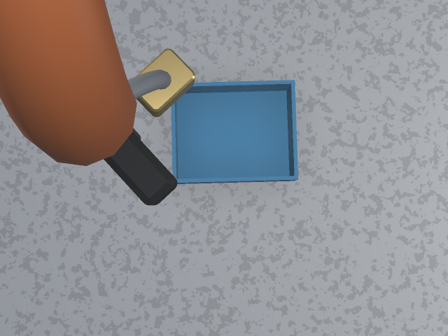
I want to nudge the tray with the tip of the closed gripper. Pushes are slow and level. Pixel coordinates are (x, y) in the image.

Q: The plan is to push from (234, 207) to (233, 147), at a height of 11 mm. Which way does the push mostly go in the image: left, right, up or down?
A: up

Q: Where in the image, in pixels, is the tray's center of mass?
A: (233, 133)

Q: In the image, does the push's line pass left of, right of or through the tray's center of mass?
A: Through it

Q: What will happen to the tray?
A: It slides along with almost no turn.
